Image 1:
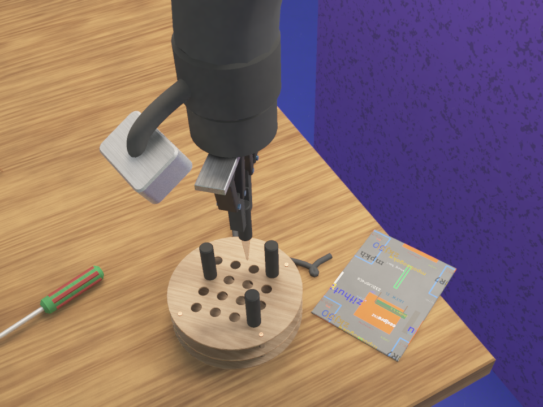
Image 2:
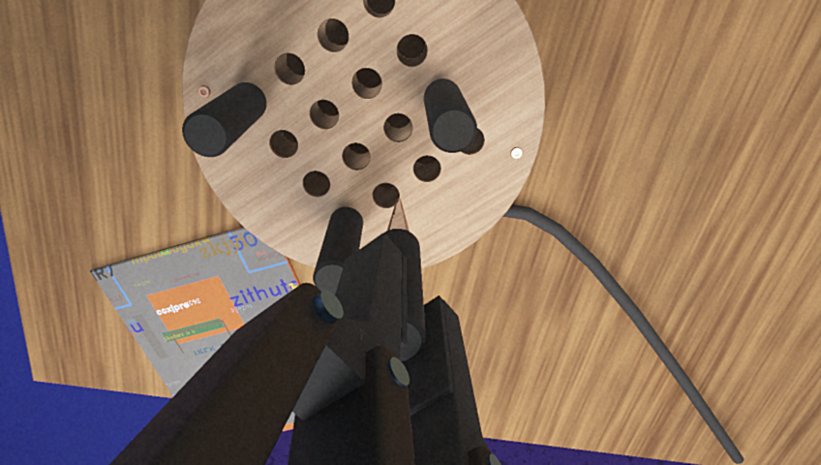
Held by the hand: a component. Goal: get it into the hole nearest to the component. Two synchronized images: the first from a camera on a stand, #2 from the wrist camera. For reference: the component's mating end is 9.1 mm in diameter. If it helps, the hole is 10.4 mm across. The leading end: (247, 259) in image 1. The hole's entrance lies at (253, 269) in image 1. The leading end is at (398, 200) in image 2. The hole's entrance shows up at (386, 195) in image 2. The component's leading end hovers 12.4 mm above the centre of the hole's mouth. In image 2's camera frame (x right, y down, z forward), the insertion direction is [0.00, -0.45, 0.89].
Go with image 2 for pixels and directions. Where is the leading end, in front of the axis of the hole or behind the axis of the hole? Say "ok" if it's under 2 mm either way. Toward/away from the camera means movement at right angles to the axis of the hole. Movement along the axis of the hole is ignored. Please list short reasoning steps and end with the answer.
Image 2: leading end at (398, 200), hole at (386, 195)
Image 1: leading end at (247, 259), hole at (253, 269)
Let g be the gap along the axis, d the offset away from image 2's camera, and s the offset to the right in image 2
s ≈ 4.7 mm
In image 2 it looks 1.4 mm out along the axis: 0.38 g + 0.93 d - 0.03 s = 1.4
In image 1 it looks 9.3 mm out along the axis: 0.6 g + 0.41 d + 0.69 s = 9.3
Solving: g = 12.4 mm, d = -3.4 mm
Answer: in front
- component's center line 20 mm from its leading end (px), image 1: (246, 246)
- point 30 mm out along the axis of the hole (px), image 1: (252, 249)
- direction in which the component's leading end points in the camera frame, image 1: [0.02, 0.67, 0.74]
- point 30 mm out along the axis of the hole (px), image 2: (383, 231)
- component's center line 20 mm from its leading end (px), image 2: (398, 225)
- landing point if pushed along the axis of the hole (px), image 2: (398, 187)
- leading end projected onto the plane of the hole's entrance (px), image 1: (248, 267)

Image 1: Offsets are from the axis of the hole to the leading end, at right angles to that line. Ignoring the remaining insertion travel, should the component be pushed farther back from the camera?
No.

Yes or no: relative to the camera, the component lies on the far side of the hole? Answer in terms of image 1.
Yes

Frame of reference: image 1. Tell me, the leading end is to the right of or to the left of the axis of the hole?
left

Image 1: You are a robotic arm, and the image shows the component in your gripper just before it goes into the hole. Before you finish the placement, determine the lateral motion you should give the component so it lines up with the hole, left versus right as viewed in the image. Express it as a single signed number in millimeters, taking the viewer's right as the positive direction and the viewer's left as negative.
+5.3 mm

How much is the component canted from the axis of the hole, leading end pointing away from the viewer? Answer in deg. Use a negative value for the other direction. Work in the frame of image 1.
0
